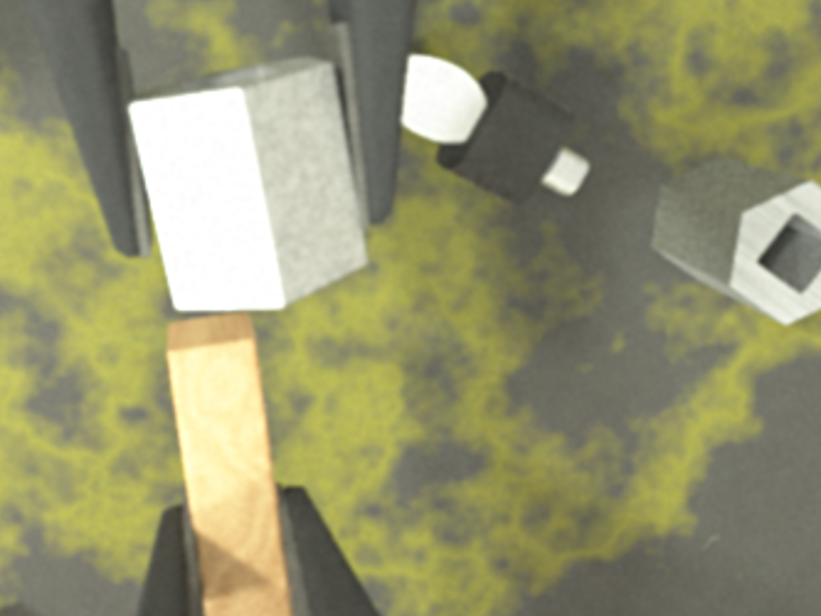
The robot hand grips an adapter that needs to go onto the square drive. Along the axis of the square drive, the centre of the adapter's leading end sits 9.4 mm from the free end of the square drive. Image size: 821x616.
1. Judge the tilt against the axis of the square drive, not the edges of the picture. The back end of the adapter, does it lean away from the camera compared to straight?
No
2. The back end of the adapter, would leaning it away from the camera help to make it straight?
Yes
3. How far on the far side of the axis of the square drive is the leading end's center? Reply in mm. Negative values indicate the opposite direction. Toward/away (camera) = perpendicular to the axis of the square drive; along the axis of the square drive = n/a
-4
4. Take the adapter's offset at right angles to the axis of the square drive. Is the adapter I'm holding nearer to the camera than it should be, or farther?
It's nearer than it should be.
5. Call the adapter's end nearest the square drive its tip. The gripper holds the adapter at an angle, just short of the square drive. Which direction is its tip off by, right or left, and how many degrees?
Right, 4 degrees
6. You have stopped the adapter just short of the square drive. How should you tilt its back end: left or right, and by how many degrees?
Right, 4°
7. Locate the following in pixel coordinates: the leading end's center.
[265, 269]
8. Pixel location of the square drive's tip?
[210, 330]
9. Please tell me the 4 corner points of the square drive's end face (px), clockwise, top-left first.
[168, 323], [247, 310], [256, 339], [167, 353]
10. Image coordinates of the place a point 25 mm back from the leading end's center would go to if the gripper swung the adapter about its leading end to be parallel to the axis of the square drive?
[242, 98]
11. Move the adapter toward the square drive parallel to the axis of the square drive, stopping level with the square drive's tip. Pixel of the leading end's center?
[273, 330]
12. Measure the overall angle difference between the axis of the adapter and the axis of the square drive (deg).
6°
